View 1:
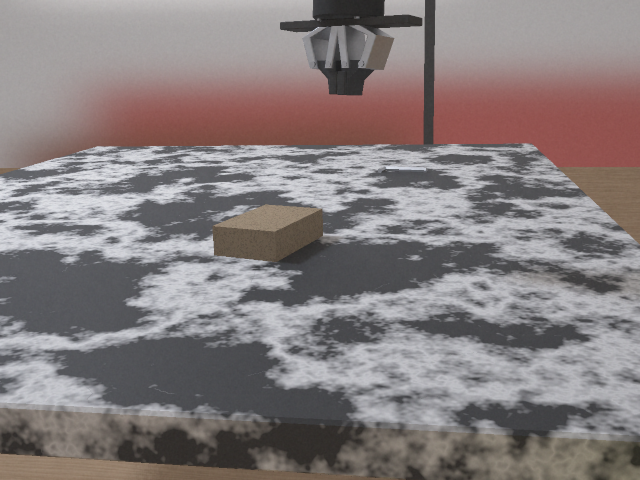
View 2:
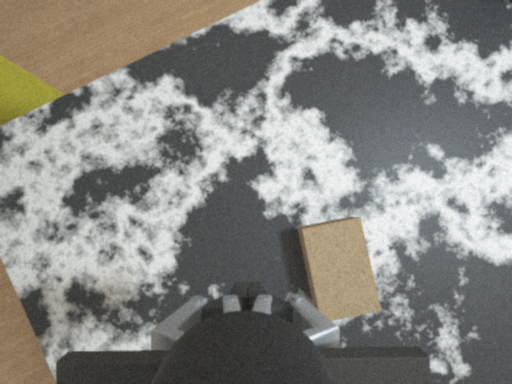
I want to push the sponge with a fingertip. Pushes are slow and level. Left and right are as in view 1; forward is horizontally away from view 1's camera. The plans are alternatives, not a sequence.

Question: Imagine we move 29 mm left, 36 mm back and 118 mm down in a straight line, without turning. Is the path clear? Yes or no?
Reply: Yes

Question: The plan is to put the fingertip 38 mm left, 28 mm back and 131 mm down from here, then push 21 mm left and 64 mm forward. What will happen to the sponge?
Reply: It slides, and turns clockwise by about 15° (seen from above).

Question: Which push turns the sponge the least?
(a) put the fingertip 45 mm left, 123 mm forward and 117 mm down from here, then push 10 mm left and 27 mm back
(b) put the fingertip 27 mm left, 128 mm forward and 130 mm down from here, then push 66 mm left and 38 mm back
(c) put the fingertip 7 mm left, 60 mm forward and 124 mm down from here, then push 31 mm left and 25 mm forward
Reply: (a)
